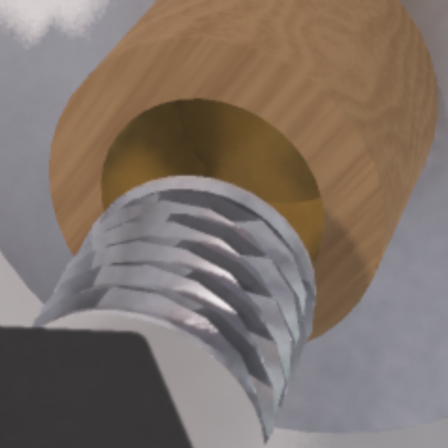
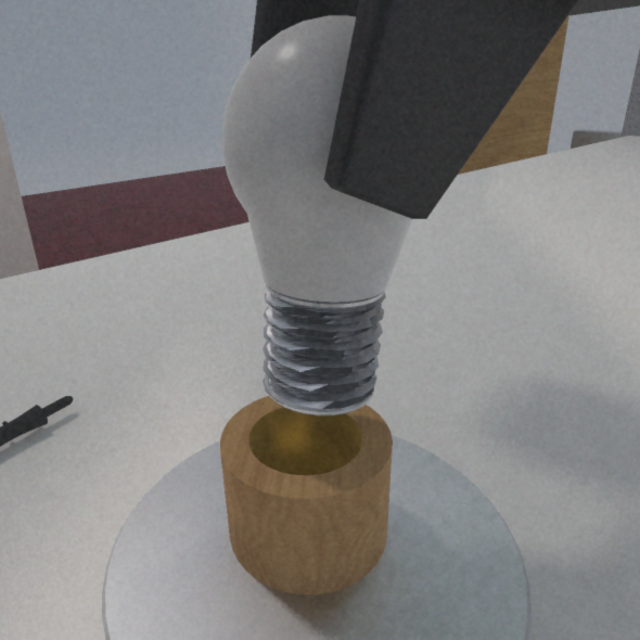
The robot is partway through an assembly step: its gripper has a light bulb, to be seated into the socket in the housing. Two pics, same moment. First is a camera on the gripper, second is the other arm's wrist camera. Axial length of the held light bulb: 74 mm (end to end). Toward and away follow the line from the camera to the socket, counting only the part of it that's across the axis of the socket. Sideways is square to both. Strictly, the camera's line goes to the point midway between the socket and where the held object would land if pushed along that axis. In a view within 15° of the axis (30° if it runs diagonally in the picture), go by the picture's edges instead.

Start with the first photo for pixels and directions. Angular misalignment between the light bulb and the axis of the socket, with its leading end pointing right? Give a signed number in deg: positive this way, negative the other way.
-4
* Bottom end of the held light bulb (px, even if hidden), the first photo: (202,277)
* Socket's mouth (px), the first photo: (209,209)
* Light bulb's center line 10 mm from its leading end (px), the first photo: (176,331)
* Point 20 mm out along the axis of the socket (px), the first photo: (146,305)
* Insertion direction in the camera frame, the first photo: [0.39, -0.63, 0.67]
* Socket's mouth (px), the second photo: (305,436)
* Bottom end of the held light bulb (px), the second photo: (318,386)
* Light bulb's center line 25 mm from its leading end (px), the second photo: (325,283)
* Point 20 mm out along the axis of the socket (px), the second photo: (303,362)
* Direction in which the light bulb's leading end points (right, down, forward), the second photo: [-0.03, 0.92, 0.39]
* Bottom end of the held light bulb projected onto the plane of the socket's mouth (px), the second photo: (319,432)
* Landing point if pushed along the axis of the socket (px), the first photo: (238,217)
